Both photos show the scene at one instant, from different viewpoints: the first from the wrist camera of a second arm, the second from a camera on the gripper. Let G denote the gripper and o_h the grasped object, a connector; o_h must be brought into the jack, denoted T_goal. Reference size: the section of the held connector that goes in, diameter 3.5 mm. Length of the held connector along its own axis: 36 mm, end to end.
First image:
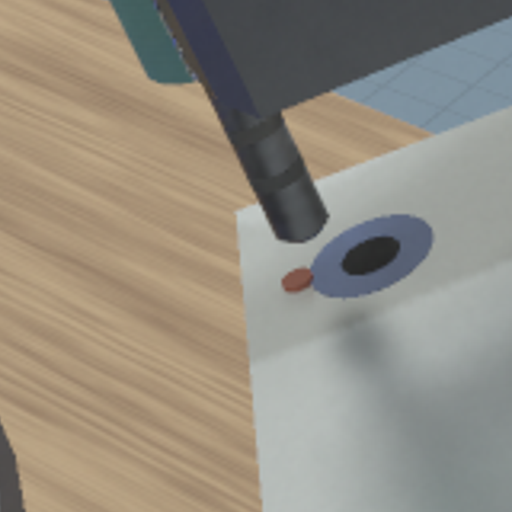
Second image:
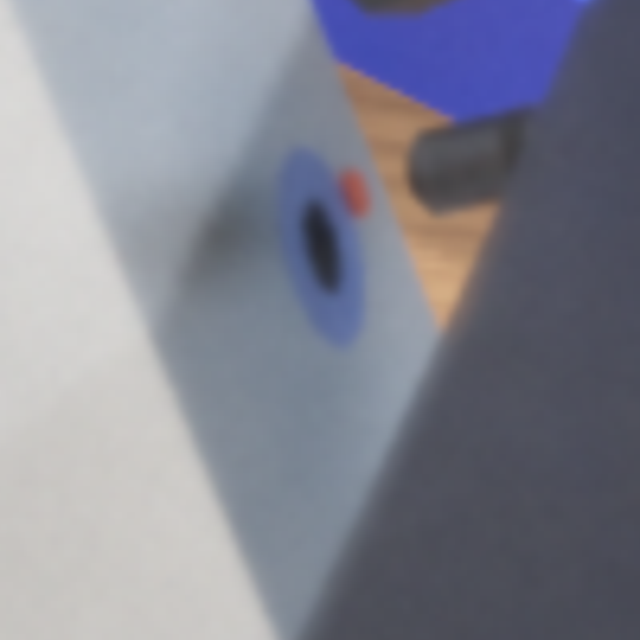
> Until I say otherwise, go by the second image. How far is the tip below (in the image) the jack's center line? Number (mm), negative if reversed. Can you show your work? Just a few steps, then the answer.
Tip at (418, 176), jack at (321, 247)
Gap along the axis ≈ 3.7 mm
Pushed straight in, it lands at (332, 199)
Its miss has a component of 44.0 px toward the top of the picture
Scale that way ≈ 25.5 px/mm
Offset = 44.0 / 25.5 = 1.7 mm
So: -1.7
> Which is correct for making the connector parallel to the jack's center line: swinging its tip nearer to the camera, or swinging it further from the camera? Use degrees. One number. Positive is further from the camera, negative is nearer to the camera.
-1
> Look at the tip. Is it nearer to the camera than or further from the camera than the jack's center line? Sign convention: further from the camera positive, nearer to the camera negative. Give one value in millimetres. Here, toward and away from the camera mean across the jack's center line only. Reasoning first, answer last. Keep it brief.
The second image: tip at (418, 176), jack at (321, 247)
The first image: tip at (304, 231), jack at (370, 256)
Let g be the gap along the axis, d the offset away from the second image's camera, and s the offset downward in the second image
s ≈ -1.7 mm
In the second image it looks 4.3 mm out along the axis: 0.93 g + 0.36 d = 4.3
In the first image it looks -2.9 mm across the axis (right is positive): -0.87 d + 0.5 s = -2.9
Solving: g = 3.7 mm, d = 2.4 mm
So: 2.4
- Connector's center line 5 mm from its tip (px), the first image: (273, 164)
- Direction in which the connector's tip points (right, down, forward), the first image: [0.44, 0.84, 0.32]
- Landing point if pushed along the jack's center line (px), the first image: (328, 278)
